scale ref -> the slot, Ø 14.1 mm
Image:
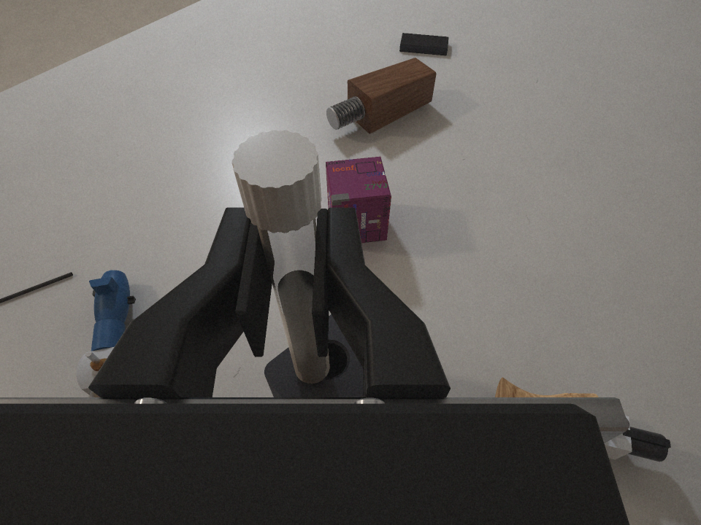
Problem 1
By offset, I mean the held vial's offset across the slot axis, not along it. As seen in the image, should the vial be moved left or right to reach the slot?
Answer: Right
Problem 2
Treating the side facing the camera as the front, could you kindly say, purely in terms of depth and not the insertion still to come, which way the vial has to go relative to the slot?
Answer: Toward the back
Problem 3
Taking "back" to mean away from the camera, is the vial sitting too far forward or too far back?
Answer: too far forward
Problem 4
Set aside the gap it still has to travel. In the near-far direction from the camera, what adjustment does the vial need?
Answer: Move it farther from the camera.
